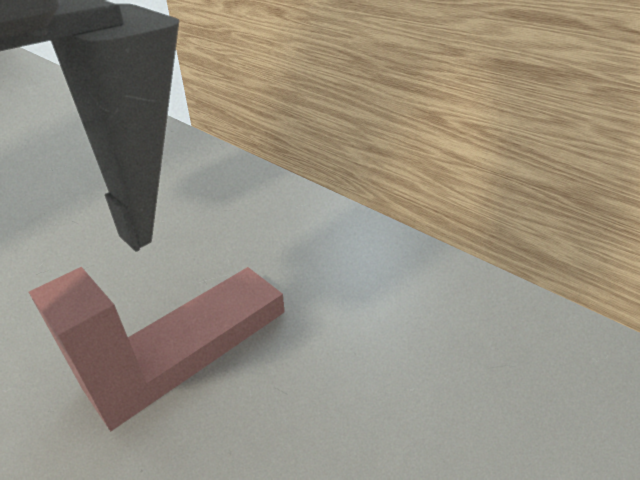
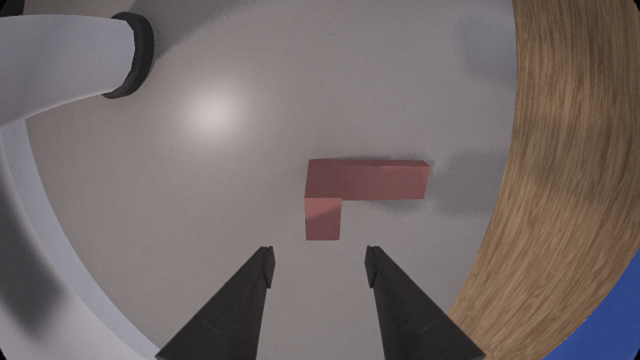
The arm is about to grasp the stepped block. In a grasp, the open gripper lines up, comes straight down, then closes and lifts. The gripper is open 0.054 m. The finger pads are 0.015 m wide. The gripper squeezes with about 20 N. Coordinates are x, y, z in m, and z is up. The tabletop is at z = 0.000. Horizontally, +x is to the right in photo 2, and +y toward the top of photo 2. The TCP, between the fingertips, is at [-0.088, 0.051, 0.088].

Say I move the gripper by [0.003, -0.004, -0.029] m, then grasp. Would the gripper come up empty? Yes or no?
No
